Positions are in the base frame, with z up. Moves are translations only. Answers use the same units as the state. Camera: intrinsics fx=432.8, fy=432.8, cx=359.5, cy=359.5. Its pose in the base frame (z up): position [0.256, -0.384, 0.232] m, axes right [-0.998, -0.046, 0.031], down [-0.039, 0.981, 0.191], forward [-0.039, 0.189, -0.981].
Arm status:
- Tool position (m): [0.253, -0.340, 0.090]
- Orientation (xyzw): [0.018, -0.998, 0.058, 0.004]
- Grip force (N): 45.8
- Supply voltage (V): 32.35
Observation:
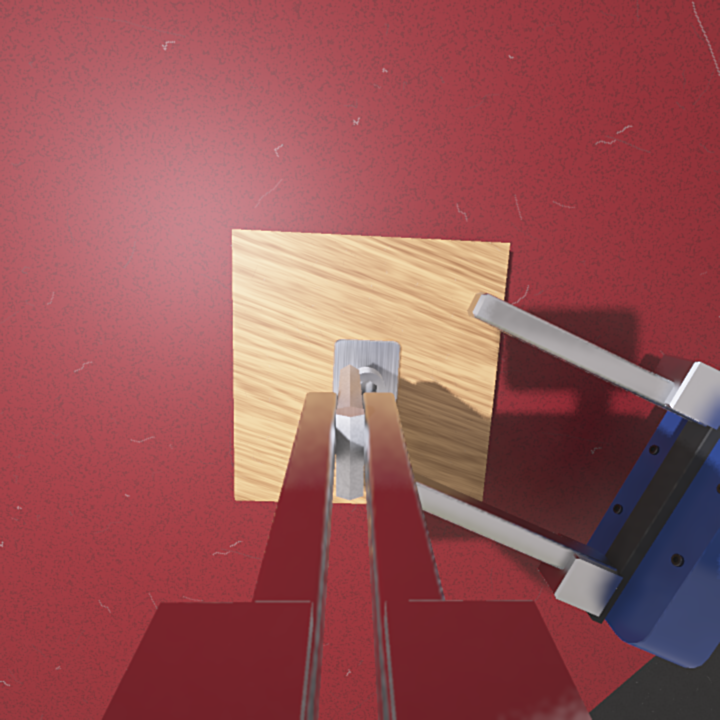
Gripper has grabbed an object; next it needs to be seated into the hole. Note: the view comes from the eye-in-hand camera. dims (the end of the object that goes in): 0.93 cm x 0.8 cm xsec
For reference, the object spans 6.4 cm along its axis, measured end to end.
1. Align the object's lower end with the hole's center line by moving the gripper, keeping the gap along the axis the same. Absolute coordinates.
[0.244, -0.329, 0.090]
